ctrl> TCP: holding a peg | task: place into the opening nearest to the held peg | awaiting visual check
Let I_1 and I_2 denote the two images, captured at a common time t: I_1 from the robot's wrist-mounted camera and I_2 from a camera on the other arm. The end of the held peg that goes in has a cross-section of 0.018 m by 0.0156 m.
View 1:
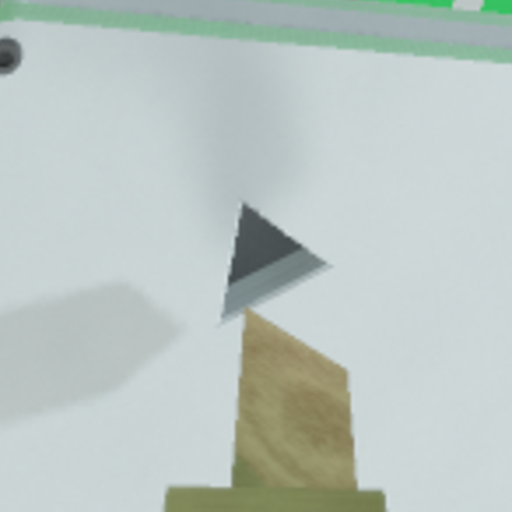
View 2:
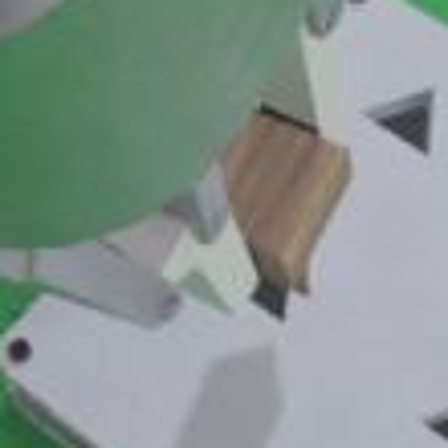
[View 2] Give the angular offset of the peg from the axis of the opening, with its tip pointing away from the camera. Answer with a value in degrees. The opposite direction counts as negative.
11
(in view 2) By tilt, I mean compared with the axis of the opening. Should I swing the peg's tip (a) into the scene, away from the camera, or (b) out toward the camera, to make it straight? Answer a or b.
b
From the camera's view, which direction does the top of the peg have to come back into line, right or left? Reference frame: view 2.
Right
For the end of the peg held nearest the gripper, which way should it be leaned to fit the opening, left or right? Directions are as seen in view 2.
right
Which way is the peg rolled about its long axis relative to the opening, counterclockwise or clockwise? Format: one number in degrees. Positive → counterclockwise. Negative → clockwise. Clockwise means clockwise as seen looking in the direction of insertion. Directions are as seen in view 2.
9
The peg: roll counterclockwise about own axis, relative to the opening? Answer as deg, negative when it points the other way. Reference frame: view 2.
9
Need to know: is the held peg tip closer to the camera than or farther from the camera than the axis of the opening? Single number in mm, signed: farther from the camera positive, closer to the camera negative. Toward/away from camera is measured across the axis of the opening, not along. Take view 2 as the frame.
-3
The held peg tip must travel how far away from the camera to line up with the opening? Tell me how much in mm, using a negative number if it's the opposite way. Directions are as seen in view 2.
3
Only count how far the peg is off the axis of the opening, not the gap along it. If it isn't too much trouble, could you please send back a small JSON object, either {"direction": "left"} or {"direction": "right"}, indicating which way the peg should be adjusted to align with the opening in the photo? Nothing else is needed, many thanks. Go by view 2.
{"direction": "left"}
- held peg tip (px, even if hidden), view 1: [278, 363]
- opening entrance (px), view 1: [264, 263]
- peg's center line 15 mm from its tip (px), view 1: [276, 445]
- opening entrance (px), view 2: [263, 280]
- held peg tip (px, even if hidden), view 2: [284, 261]
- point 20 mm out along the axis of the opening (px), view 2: [267, 237]
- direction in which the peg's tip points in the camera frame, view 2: [0.19, 0.31, 0.93]
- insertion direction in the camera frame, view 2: [0.03, 0.47, 0.88]
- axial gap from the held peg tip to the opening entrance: 15 mm
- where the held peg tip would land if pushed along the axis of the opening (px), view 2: [281, 292]
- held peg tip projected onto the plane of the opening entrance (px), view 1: [259, 293]
